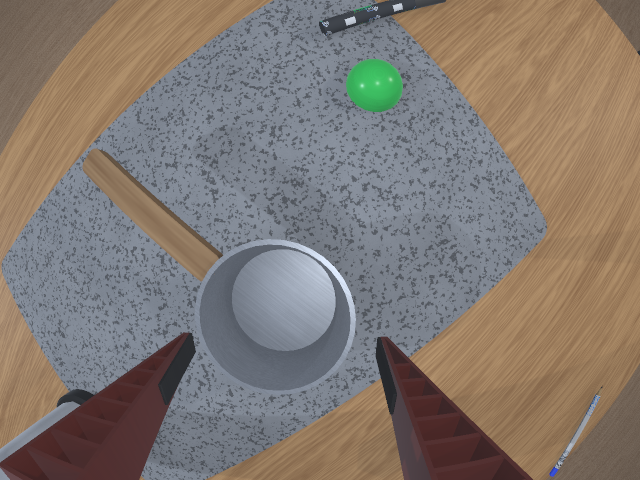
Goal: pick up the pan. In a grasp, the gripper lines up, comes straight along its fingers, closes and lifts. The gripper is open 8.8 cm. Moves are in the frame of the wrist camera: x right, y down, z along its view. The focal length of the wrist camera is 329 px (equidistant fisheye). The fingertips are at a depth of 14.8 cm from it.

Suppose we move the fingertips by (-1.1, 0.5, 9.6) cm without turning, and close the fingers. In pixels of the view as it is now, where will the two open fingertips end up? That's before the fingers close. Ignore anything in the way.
(225, 311) and (340, 313)

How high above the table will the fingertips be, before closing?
3.6 cm

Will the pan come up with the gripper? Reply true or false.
false

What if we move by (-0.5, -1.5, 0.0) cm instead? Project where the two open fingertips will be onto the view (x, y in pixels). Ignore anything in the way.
(183, 312) and (367, 315)

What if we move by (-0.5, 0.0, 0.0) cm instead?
(186, 341) and (366, 346)
